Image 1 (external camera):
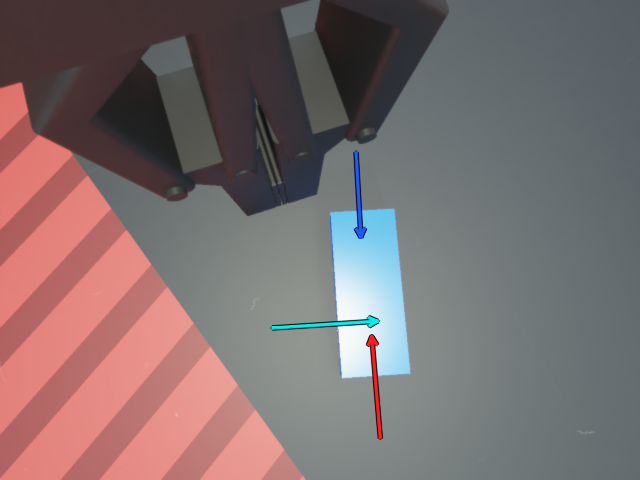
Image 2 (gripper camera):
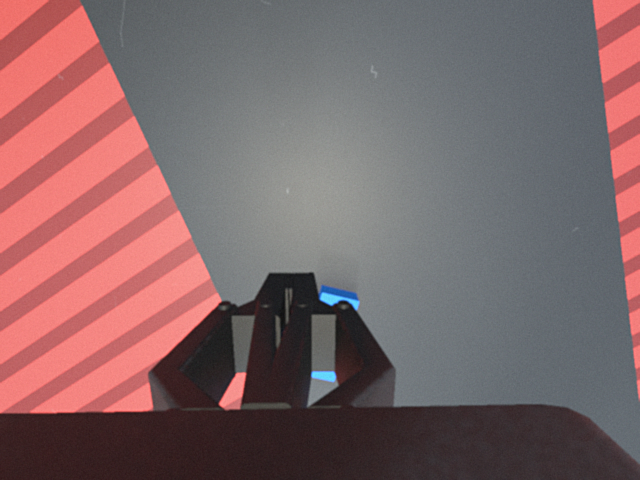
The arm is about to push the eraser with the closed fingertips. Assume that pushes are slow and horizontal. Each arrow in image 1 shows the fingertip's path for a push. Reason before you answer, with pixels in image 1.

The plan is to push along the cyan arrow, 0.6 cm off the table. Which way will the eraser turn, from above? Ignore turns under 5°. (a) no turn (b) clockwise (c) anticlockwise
Center of mass: (367, 291)
Path: (272, 327) to (377, 321)
Looking along the push, its line passes 1.1 cm right of the center of mass.
Pushing on the right turns it counterclockwise.
Answer: c
